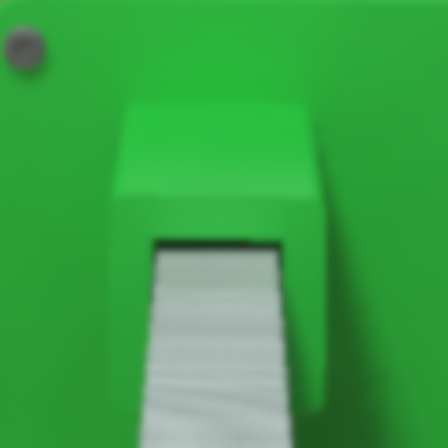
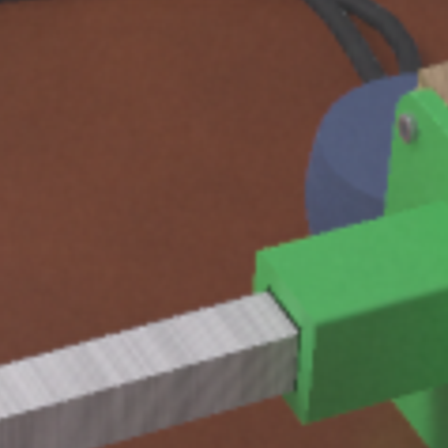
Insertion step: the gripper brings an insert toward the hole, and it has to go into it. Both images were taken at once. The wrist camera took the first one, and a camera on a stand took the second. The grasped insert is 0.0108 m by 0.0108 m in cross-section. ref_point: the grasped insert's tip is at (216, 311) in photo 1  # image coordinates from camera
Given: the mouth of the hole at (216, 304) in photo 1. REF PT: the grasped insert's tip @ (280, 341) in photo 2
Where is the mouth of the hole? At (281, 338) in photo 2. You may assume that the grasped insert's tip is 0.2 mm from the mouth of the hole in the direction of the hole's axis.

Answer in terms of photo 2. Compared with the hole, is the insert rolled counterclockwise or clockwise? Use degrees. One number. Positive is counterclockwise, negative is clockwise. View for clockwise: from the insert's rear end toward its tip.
0
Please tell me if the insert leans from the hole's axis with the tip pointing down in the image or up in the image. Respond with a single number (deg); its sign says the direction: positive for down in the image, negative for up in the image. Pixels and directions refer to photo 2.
0
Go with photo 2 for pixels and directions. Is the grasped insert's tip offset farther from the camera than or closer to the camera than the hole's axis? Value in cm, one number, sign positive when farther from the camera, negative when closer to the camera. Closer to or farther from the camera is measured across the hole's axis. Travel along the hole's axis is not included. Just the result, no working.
0.04
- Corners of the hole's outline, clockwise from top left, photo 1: (151, 237), (283, 239), (282, 371), (150, 369)
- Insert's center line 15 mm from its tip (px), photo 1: (215, 378)
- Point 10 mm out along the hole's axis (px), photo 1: (216, 346)
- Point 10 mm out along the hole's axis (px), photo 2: (221, 354)
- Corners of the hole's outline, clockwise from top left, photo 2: (266, 282), (302, 329), (296, 393), (261, 346)
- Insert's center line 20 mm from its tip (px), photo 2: (160, 375)
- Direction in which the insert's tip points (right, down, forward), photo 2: [0.93, -0.30, 0.22]
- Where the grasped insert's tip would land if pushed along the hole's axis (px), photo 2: (281, 341)
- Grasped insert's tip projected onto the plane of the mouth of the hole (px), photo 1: (216, 310)
